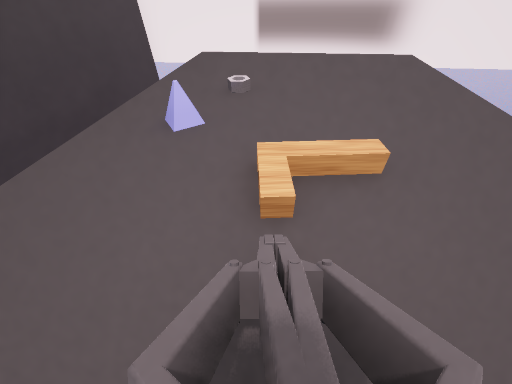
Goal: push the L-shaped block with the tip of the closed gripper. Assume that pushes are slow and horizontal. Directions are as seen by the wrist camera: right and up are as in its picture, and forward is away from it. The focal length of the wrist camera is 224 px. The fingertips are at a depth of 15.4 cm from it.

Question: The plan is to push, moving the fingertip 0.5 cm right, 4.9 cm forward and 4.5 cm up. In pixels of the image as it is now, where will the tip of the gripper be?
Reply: (275, 188)

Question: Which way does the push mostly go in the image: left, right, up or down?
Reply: up

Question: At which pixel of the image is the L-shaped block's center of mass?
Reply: (306, 165)

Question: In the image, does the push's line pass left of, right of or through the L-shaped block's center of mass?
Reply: Left of it

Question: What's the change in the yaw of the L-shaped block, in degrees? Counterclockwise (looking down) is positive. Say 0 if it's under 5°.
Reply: -10

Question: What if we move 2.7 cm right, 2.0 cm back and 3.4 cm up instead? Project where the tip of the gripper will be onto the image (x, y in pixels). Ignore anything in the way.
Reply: (321, 204)
